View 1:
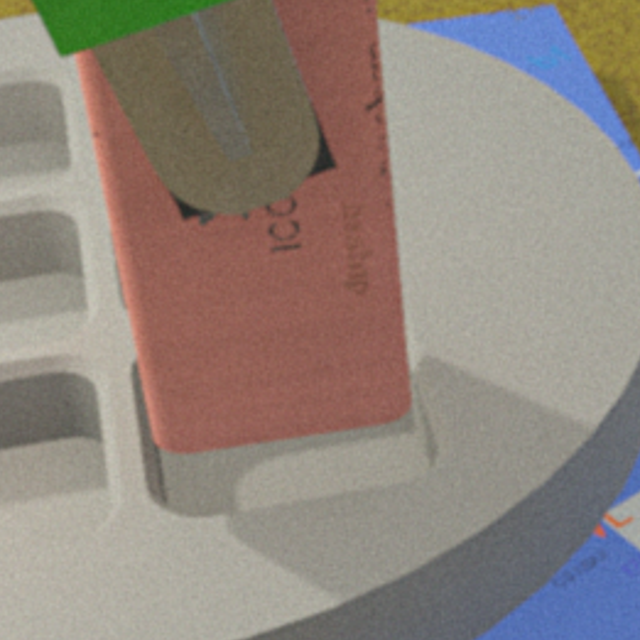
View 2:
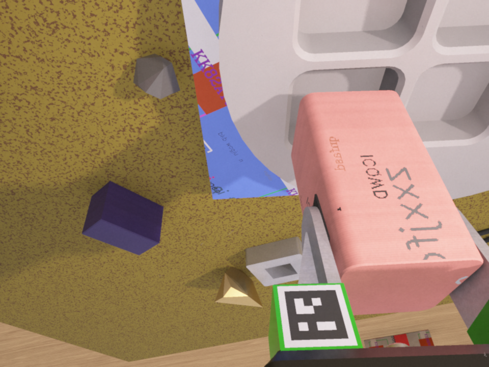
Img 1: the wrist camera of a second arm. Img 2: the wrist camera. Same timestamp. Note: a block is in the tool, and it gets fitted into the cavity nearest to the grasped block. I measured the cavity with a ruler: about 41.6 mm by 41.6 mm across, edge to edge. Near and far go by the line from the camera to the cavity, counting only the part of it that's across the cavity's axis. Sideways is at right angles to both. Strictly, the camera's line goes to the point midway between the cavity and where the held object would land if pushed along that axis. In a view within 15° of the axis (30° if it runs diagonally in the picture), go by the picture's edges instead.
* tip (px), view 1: [275, 365]
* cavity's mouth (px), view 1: [286, 403]
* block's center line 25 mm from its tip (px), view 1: [254, 224]
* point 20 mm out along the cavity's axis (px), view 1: [271, 298]
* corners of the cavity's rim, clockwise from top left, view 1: [139, 347], [392, 305], [446, 464], [164, 516]
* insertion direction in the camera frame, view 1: [0.02, 0.76, 0.65]
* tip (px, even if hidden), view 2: [340, 128]
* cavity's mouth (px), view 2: [340, 115]
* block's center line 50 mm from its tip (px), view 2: [376, 236]
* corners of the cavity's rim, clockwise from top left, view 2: [294, 75], [404, 70], [376, 147], [287, 151]
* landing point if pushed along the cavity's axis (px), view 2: [336, 113]
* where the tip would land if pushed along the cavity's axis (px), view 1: [282, 412]
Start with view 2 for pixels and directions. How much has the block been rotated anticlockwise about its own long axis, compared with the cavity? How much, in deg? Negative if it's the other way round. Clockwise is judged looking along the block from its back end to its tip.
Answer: -2
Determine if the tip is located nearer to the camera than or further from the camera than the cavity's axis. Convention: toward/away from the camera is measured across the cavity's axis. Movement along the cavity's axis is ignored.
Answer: nearer
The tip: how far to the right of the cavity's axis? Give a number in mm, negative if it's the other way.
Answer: -1.3
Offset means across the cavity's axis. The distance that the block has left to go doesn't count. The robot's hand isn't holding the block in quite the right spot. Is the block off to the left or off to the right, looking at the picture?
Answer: It's off to the left.
